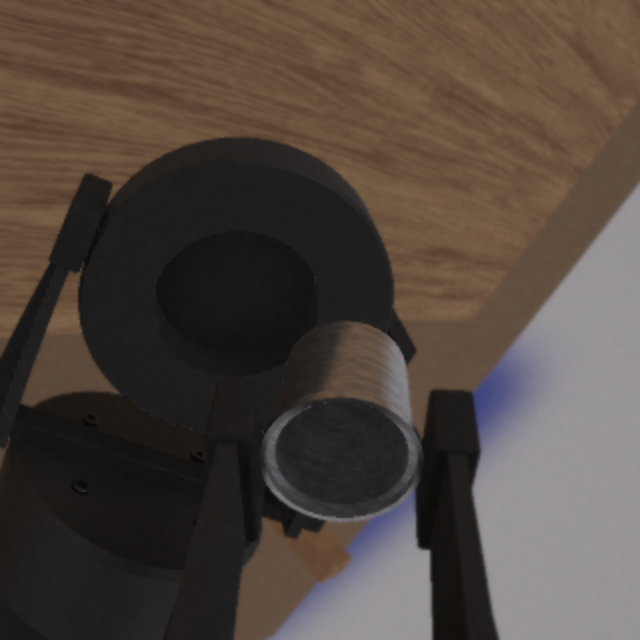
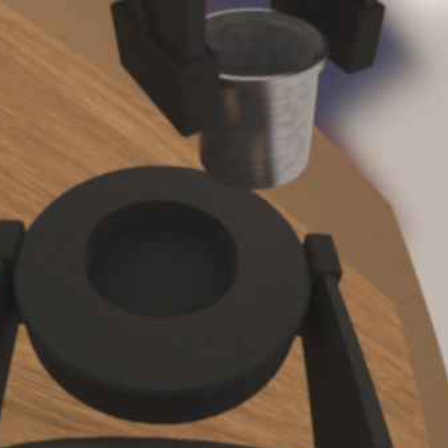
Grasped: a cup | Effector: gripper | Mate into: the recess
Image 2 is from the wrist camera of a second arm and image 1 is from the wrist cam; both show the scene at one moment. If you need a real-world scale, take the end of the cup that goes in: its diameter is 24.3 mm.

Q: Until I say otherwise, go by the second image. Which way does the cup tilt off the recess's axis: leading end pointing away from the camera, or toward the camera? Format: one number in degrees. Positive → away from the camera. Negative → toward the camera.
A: +5.7
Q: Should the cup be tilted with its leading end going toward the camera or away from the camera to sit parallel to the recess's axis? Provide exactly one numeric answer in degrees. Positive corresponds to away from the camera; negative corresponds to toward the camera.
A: -5.7
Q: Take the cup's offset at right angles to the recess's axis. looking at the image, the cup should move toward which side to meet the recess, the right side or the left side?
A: the left side
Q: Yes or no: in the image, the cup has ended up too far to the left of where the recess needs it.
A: No
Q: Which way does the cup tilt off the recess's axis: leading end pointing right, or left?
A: Right
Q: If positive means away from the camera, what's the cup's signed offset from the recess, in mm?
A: +10.6 mm
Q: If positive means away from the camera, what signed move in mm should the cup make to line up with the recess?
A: -10.6 mm
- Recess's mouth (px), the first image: (236, 307)
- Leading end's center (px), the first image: (345, 373)
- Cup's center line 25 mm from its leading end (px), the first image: (341, 453)
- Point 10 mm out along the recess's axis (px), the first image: (237, 331)
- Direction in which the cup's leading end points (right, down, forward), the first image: [0.01, -0.64, 0.77]
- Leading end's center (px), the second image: (253, 150)
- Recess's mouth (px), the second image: (160, 253)
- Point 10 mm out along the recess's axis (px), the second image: (162, 223)
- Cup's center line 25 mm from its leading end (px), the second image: (251, 51)
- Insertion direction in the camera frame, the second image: [-0.04, 0.65, 0.76]
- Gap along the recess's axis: 25.5 mm
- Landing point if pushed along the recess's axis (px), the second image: (238, 231)
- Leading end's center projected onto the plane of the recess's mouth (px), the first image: (329, 309)
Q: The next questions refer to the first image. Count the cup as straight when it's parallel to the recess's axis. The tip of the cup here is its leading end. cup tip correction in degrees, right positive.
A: -10.2
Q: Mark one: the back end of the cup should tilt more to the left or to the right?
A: right
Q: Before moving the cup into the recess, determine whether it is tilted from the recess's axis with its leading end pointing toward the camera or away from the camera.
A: Away
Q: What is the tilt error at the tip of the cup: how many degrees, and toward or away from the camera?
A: 1.7° away from the camera
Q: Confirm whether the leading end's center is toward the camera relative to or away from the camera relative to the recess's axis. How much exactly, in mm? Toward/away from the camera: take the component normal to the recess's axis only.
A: Away, 4.6 mm
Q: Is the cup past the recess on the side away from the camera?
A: Yes
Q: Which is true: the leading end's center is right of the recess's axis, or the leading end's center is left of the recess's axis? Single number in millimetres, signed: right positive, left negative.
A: +20.6
